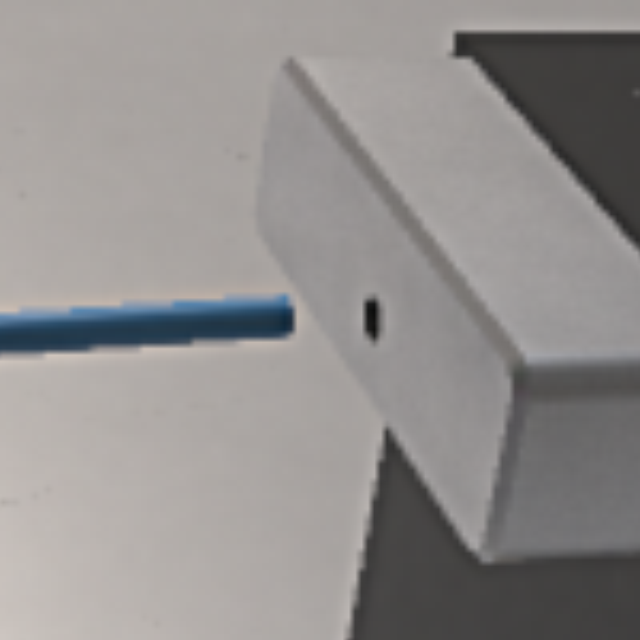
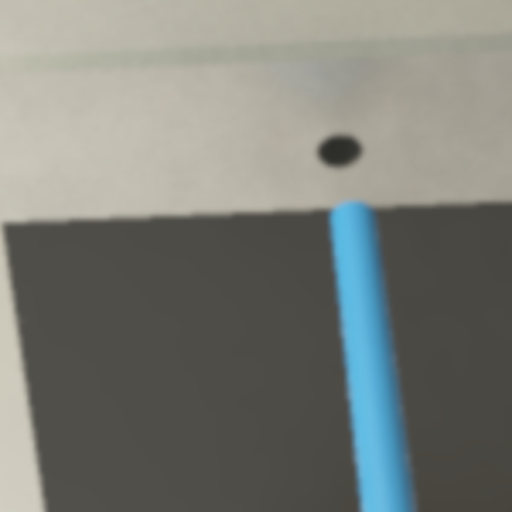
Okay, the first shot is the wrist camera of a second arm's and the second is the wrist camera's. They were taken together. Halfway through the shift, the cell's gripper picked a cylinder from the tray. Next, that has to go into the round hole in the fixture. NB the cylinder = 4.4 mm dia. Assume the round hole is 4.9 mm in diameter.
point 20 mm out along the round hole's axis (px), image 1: (193,324)
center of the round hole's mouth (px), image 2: (339,151)

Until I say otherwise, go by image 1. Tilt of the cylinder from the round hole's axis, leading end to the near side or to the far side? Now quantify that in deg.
2° to the near side
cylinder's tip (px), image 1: (287,316)

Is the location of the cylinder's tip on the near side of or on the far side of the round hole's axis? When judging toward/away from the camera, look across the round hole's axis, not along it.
near side
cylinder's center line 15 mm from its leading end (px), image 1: (149,325)
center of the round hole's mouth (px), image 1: (372,319)
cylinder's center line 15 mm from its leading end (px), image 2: (369,345)
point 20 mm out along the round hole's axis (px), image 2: (360,305)
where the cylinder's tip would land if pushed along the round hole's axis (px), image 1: (375,313)
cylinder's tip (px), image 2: (353,216)
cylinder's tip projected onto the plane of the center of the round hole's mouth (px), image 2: (343,145)

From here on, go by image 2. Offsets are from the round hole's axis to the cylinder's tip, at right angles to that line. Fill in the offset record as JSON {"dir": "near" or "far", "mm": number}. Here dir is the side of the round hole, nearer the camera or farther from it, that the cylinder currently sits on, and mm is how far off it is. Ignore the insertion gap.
{"dir": "near", "mm": 0.8}

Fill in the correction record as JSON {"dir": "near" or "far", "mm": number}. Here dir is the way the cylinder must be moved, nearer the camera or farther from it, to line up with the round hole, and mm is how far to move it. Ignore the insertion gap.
{"dir": "far", "mm": 0.8}
